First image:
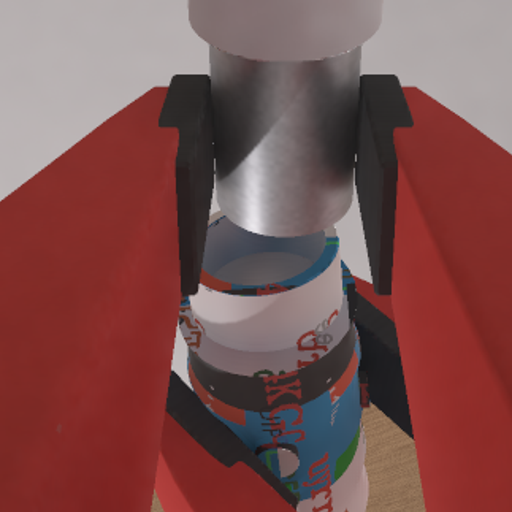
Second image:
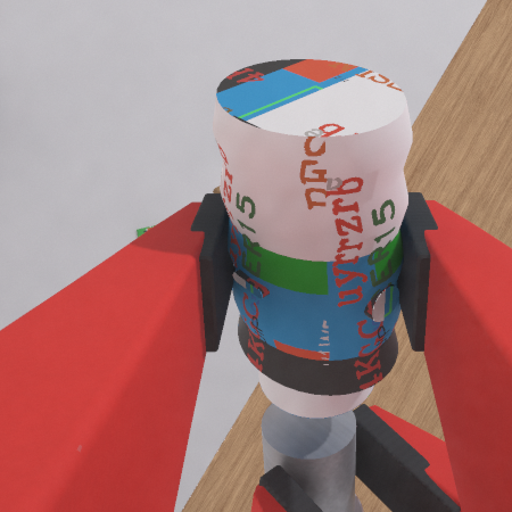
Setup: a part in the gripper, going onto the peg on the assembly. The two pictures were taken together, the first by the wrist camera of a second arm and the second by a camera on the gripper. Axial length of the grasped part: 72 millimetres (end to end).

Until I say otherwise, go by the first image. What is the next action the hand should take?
Swing the part's tail end 5° to the left and 4° away from the viewer, pivoting on its leading end. Move the part 4 mm to the right and 1 mm toward the viewer. Then push it straight on.
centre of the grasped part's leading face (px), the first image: [260, 243]
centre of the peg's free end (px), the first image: [284, 192]
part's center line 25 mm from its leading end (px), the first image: [273, 346]
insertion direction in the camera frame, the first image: [0.00, -0.81, -0.58]
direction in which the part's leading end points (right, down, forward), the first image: [-0.09, -0.85, -0.52]
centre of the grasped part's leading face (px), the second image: [317, 372]
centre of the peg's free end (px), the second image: [308, 422]
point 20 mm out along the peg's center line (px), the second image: [307, 358]
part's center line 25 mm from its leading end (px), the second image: [315, 293]
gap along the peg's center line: 13 mm
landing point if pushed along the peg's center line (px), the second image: [317, 411]
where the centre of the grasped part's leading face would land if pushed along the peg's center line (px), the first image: [259, 187]
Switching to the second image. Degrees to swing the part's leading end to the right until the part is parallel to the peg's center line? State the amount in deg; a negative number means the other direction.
-1
